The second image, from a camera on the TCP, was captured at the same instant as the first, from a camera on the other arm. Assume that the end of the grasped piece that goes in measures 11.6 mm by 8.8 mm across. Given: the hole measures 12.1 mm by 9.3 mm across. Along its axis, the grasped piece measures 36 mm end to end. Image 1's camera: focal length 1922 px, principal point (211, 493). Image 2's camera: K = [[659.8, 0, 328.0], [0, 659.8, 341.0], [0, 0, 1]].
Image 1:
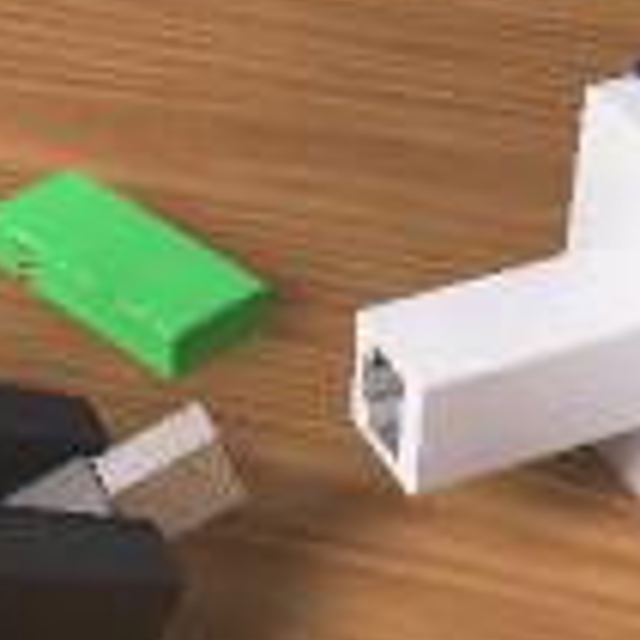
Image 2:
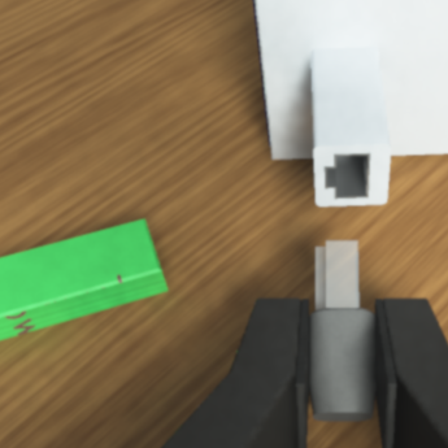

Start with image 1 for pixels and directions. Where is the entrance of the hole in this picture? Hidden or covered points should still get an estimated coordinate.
(386, 403)

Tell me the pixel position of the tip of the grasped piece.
(224, 448)

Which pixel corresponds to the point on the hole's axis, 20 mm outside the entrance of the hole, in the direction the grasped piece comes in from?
(236, 445)

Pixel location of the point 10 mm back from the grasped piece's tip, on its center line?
(152, 489)

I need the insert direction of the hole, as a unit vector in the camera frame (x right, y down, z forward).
[0.92, -0.27, 0.29]

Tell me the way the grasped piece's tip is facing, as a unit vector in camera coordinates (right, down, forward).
[0.87, -0.49, 0.03]

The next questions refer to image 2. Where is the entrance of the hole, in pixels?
(351, 176)

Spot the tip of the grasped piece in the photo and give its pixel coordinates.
(341, 250)

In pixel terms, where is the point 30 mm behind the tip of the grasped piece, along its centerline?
(342, 388)

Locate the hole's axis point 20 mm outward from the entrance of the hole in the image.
(356, 240)

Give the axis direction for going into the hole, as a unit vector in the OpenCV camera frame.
[-0.03, -0.82, 0.58]

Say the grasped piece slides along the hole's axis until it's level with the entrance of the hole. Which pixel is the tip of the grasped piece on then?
(337, 186)

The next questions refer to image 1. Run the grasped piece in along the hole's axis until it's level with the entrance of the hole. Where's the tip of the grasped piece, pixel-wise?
(373, 406)

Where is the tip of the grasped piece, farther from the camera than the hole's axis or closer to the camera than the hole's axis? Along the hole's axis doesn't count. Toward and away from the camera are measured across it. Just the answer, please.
farther

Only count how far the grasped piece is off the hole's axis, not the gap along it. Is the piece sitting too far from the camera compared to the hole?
Yes

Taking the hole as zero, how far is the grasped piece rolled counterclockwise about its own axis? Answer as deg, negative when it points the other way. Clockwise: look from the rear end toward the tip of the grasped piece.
-0.7

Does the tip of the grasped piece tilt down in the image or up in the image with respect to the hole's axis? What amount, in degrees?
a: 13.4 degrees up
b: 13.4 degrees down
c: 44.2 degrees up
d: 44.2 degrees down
a

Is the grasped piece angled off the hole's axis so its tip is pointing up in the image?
yes

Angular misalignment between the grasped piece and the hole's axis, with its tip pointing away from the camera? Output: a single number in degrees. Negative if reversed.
-14.9
